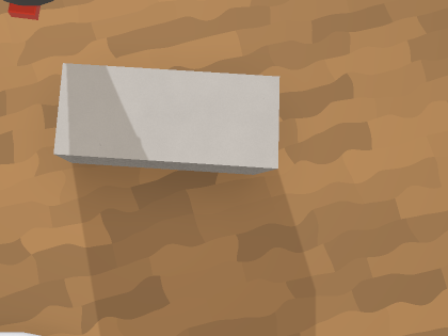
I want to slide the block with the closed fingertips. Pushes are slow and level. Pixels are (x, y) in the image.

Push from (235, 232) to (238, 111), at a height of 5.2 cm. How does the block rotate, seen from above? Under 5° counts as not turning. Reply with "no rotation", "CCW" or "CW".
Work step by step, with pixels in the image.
In the image, it goes mostly up.
The center of mass is at (166, 123). Projected to the push's height, it's at (167, 116).
The push's line passes right of the center of mass.
Pushing up, right of the center of mass, turns it counterclockwise.
Answer: CCW
